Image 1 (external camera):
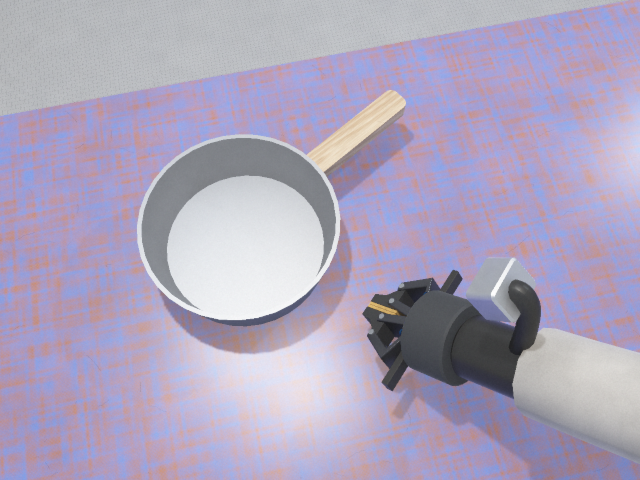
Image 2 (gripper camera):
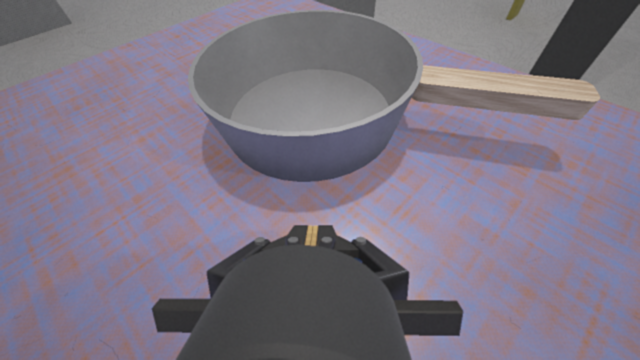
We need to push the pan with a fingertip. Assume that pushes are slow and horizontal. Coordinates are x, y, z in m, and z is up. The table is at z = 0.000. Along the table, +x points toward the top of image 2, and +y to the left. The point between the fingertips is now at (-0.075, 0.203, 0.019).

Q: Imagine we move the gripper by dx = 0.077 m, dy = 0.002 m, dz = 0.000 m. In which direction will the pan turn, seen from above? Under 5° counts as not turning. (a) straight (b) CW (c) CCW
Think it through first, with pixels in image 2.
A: The push goes from (313, 242) to (312, 140).
In image 2, it goes mostly up.
The center of mass is at (315, 99).
The push's line passes through the center of mass.
Pushing up, through the center of mass, slides it with almost no turn.
Answer: a

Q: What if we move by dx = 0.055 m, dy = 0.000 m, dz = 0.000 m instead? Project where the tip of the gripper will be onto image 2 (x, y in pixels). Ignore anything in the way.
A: (314, 163)

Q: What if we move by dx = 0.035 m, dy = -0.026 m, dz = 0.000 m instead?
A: (357, 187)

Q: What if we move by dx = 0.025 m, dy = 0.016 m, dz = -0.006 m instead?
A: (288, 209)
